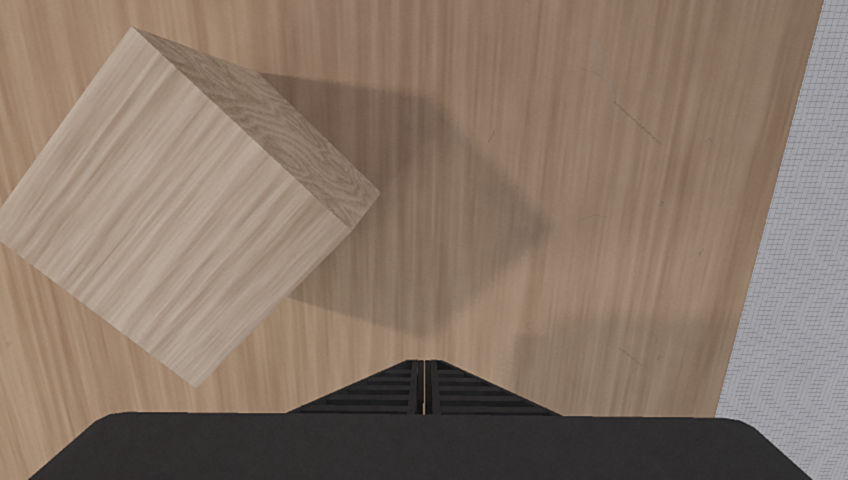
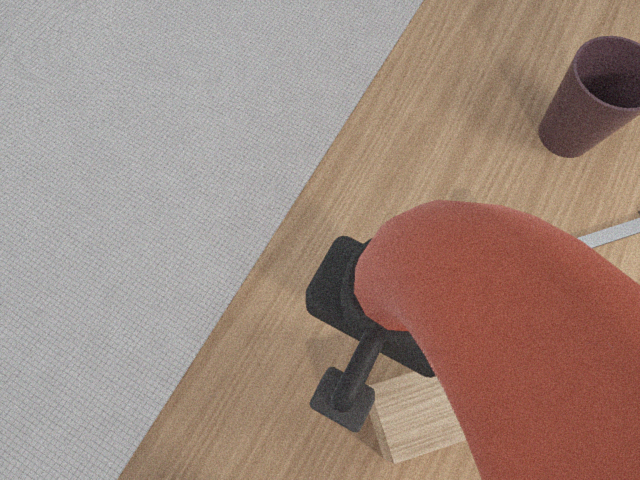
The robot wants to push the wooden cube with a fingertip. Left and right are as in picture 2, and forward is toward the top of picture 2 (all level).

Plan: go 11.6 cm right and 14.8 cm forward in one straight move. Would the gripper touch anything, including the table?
No.
